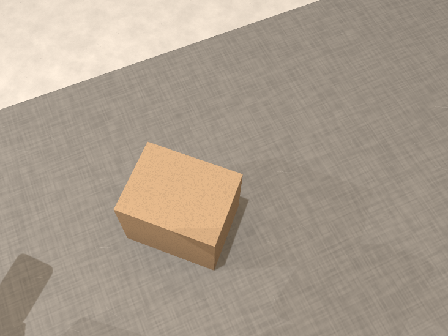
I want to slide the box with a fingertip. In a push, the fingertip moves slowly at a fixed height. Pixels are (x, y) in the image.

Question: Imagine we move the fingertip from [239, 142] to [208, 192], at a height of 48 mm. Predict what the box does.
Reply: It slides, and turns clockwise by about 15° (seen from above).
